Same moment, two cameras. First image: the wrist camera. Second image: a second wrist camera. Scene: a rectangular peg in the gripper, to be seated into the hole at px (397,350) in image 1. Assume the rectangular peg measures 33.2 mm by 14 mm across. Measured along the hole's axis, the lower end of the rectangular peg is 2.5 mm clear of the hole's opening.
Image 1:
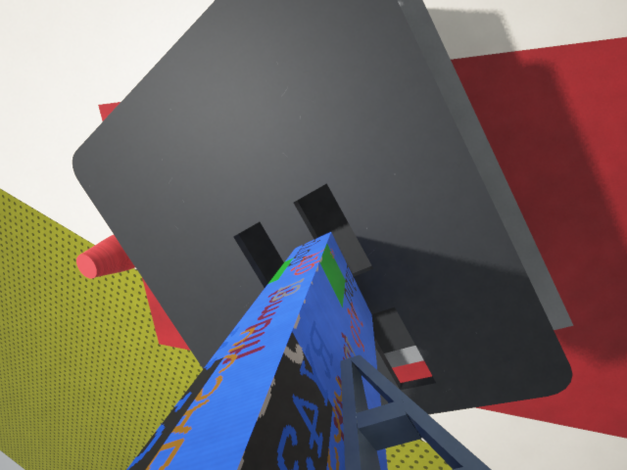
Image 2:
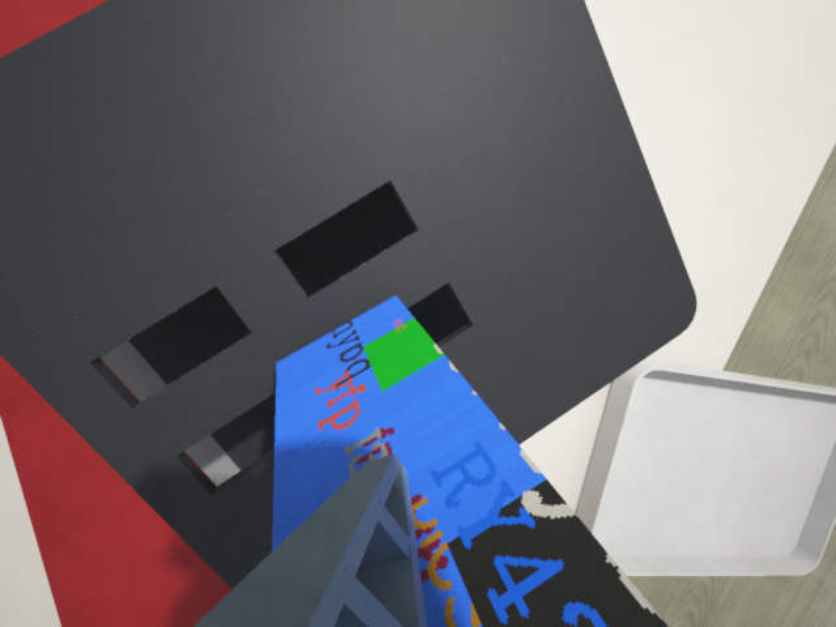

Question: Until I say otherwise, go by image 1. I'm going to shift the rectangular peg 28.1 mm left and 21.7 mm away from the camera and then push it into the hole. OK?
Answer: Not yet. That move goes the wrong way. Tilt the rectangular peg's rear end 9 degrees left and 8 degrees away from the camera, pivoting on its tip. Turn it 3 degrees counterclockwise, as seen from its rear end. Shift the rectangular peg 28.1 mm right and 21.7 mm away from the camera. Then push it straight in.
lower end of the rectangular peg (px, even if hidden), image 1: [334, 280]
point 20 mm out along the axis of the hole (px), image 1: [393, 393]
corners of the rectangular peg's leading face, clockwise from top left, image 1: [300, 248], [329, 235], [367, 311], [337, 322]
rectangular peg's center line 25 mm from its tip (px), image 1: [327, 313]
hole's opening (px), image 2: [250, 439]
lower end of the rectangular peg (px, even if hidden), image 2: [350, 347]
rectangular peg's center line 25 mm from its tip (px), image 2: [369, 401]
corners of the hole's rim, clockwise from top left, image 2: [176, 456], [290, 383], [321, 424], [212, 495]
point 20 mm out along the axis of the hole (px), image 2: [232, 486]
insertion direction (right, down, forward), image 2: [-0.21, -0.19, 0.96]
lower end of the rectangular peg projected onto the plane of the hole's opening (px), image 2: [349, 345]
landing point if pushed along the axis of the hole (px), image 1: [335, 277]
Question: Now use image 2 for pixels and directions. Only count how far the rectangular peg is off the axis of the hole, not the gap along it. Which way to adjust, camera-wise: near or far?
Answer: Far.
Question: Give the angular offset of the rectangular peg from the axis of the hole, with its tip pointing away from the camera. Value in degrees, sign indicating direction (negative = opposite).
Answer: -8
